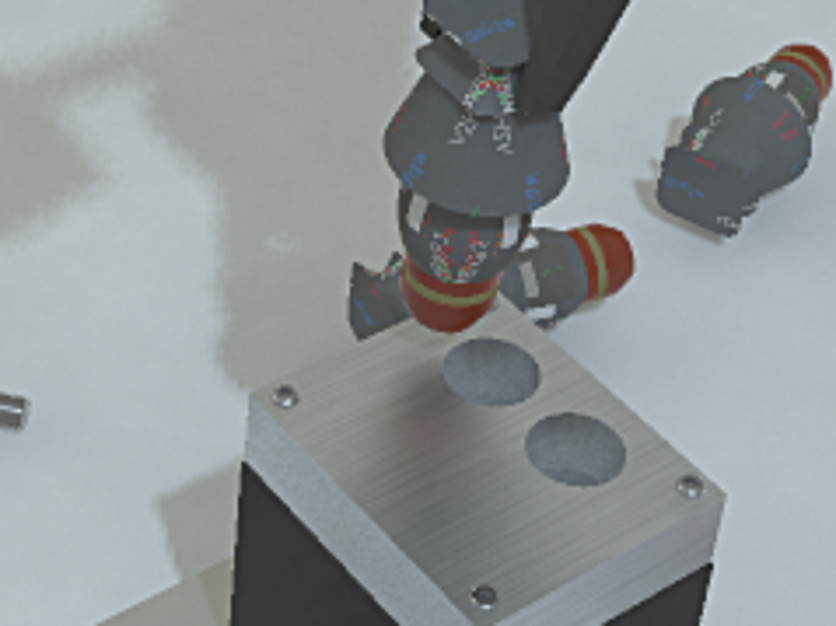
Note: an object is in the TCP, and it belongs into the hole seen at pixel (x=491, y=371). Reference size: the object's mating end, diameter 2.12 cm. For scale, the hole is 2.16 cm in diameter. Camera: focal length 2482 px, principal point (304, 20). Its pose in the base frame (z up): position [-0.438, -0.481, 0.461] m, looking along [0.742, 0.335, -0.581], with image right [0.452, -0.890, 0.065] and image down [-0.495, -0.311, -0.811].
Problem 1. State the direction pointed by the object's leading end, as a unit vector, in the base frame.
[-0.02, 0.06, -1.00]
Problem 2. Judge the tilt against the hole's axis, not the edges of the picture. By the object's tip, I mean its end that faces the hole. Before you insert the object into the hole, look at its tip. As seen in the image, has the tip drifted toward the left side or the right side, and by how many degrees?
The left side, 4 degrees
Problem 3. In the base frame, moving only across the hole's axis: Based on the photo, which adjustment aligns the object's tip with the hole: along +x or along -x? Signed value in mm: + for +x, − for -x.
-1.2
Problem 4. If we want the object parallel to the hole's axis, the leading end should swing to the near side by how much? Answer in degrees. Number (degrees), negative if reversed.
0
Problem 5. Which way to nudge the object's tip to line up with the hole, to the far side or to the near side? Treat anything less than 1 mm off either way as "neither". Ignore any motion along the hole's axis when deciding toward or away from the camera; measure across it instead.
near side
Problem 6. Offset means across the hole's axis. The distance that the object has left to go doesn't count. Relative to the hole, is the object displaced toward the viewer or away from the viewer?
Away from the viewer
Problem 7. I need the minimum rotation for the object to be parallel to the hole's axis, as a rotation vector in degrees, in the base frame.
[-3, -1, 0]
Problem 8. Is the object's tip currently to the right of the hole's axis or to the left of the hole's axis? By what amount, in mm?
12.3 mm left
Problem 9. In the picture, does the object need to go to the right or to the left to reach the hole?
It needs to go to the right.
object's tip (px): (442, 308)
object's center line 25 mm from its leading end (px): (461, 222)
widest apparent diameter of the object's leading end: 70 px
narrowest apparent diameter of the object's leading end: 47 px
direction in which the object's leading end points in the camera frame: [-0.13, 0.80, 0.59]
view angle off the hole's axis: 47°
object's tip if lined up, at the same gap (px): (497, 333)
